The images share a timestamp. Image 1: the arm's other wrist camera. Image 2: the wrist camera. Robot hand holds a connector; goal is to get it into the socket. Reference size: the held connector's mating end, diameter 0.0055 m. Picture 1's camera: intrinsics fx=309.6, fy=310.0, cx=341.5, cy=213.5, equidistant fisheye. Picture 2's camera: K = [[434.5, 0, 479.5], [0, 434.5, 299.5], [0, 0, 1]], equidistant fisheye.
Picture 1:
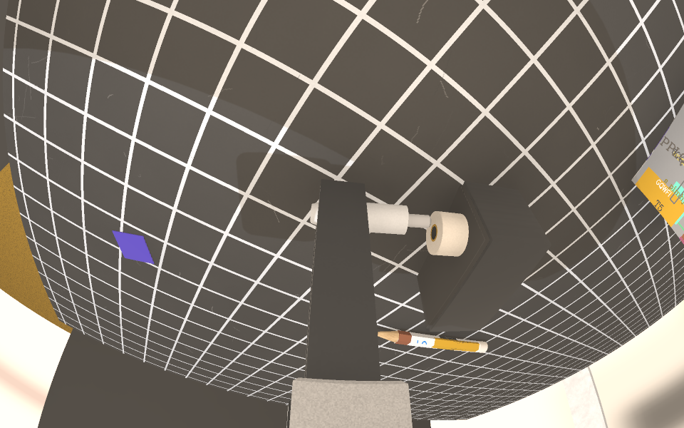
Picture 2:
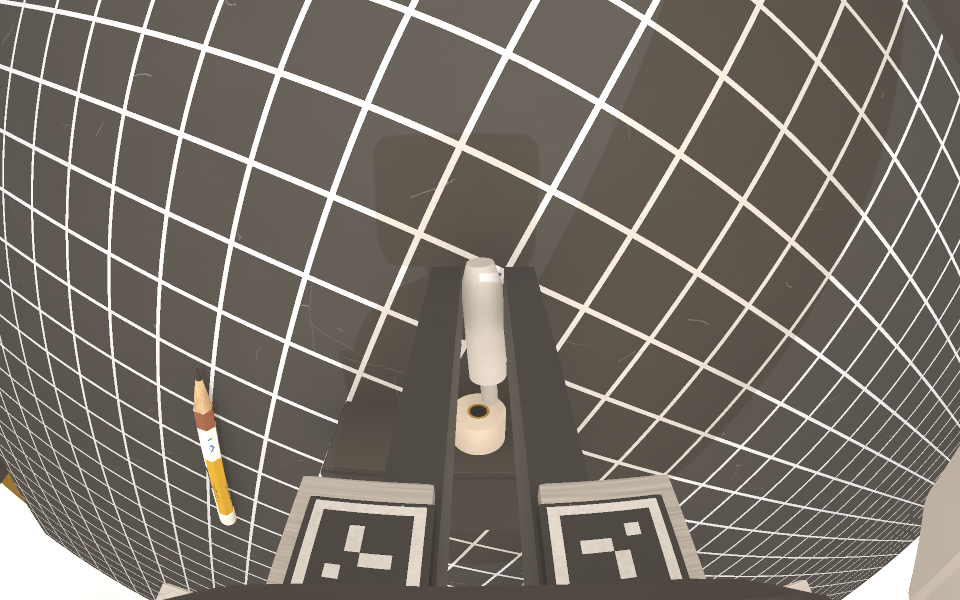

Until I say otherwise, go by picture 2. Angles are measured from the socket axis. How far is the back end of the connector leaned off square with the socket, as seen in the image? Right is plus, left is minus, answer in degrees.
-3.8°
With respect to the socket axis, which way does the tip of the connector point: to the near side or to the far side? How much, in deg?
near side, 1.8 degrees
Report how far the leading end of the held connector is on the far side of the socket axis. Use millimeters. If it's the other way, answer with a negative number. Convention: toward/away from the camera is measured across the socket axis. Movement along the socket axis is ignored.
2.5
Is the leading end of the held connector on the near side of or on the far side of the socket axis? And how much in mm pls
far side, 2.5 mm
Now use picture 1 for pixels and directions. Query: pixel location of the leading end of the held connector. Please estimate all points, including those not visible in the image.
(429, 221)
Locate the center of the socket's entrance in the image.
(433, 232)
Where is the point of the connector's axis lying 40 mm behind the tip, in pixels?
(335, 215)
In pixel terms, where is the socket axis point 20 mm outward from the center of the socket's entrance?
(389, 228)
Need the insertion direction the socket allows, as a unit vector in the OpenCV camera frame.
[0.99, 0.10, 0.09]
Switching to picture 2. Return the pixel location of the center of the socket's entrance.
(478, 411)
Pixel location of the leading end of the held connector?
(489, 400)
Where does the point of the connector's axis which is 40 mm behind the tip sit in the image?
(482, 294)
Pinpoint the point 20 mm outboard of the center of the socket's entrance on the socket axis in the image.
(478, 363)
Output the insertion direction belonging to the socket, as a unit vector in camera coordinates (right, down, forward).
[0.00, 0.89, 0.46]
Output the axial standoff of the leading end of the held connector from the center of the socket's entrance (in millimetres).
2.6 mm
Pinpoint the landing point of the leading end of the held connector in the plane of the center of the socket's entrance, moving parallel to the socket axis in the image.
(489, 406)
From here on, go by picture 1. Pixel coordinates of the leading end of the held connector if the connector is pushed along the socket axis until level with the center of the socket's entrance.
(435, 222)
